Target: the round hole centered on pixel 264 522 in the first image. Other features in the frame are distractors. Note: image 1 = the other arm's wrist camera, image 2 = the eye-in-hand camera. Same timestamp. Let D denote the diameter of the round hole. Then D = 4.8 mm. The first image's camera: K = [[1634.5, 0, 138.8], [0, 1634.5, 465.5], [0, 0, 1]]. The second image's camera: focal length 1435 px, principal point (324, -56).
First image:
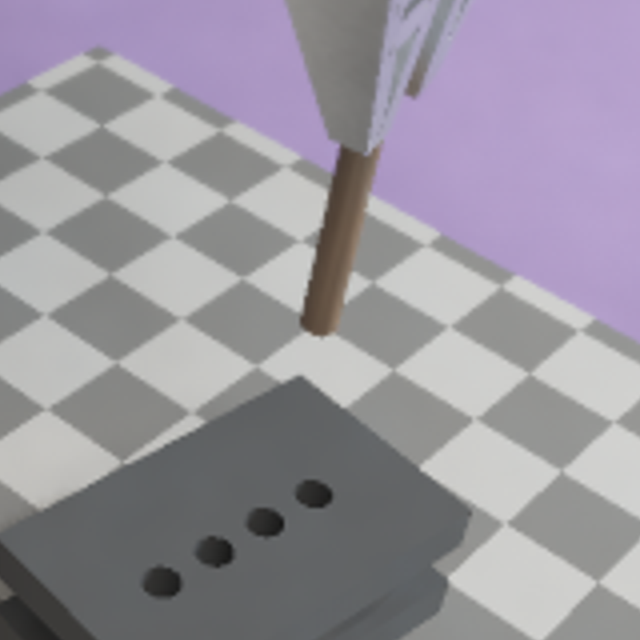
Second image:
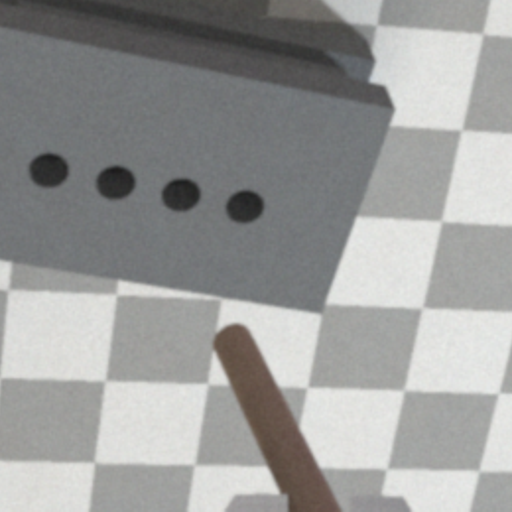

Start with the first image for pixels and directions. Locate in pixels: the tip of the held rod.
(317, 329)

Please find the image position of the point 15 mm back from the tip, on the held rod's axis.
(347, 203)

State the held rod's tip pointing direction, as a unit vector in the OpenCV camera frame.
[-0.14, 0.82, 0.56]

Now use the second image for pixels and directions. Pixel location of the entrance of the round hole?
(181, 195)

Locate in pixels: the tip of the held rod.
(230, 338)

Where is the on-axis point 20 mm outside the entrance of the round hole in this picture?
(192, 295)

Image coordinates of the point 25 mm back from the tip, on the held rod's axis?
(309, 499)

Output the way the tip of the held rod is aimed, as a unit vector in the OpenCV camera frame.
[-0.33, -0.32, 0.89]

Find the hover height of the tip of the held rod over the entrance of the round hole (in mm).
27.5 mm

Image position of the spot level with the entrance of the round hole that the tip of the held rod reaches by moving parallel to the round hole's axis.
(210, 194)

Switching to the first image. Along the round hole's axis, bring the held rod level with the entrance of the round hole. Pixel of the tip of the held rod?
(281, 506)

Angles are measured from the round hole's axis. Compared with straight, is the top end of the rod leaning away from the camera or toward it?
Away

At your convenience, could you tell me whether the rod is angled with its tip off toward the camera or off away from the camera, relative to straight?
Toward

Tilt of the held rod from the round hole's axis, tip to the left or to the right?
Left

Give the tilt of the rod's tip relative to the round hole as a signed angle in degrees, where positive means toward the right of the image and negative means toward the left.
-2°

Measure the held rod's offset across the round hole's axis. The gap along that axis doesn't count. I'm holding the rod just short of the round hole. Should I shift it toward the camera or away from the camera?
I should shift it toward the camera.

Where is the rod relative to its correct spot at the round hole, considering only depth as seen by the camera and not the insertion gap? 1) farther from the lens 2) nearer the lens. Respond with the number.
1
